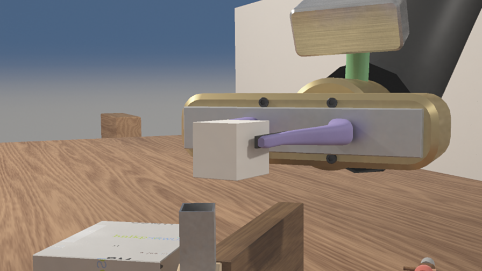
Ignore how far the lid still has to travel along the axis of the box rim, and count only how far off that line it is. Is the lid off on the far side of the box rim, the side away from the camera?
No

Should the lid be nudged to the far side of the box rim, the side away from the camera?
Yes

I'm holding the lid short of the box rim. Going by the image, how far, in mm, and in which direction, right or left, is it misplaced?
13.1 mm, right

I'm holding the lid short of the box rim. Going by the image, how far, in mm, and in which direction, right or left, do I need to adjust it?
13.1 mm, left

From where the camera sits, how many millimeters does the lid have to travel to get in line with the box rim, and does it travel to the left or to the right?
13.1 mm, to the left
